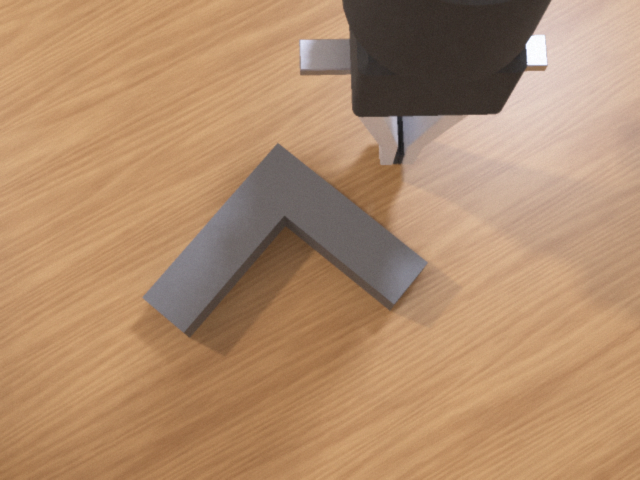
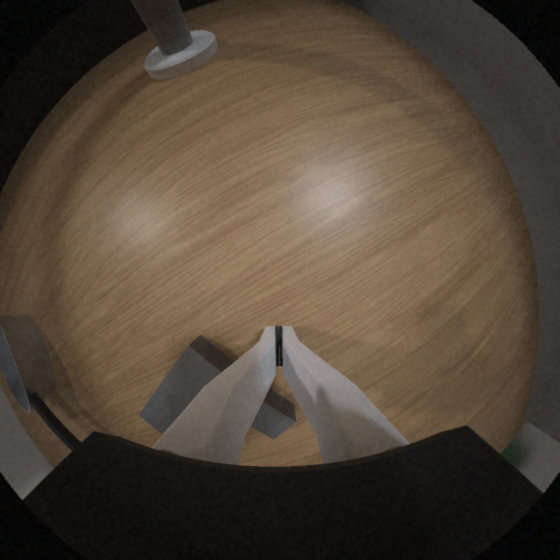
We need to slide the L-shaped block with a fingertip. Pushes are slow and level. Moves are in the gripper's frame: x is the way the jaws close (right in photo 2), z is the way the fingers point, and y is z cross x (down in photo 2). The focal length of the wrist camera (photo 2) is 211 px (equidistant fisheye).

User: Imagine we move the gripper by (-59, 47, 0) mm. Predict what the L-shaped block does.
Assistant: It slides along with almost no turn.

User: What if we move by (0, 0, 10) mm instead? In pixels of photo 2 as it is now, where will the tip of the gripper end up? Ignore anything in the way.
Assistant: (278, 337)
